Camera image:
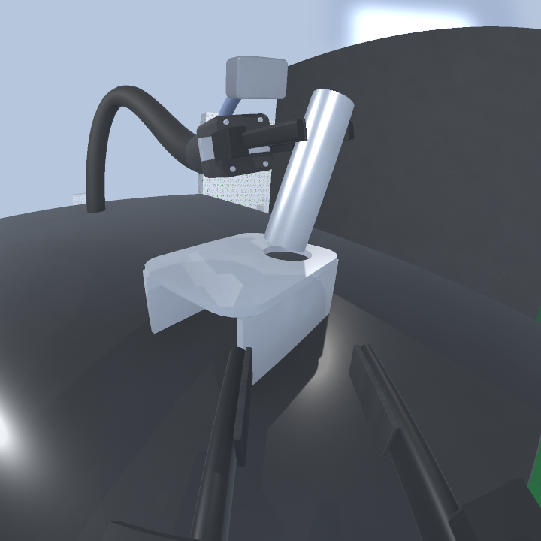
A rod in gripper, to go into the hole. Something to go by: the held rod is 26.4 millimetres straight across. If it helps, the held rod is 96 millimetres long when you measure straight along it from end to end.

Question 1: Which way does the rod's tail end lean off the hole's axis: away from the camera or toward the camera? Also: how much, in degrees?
away, 6.1°
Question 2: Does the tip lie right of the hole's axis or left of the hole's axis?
left
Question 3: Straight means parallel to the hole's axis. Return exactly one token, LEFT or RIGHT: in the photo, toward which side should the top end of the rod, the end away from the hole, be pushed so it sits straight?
LEFT
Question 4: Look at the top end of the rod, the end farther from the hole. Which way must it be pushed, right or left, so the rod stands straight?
Left
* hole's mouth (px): [287, 252]
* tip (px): [284, 243]
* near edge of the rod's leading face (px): [284, 247]
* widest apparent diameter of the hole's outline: 49 px
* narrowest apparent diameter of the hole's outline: 15 px
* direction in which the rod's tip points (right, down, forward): [-0.31, 0.91, 0.27]
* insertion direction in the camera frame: [-0.07, 0.93, 0.37]
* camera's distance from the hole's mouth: 16.4 cm
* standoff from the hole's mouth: 0.0053 m
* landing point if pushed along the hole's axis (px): [283, 252]
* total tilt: 15.1°
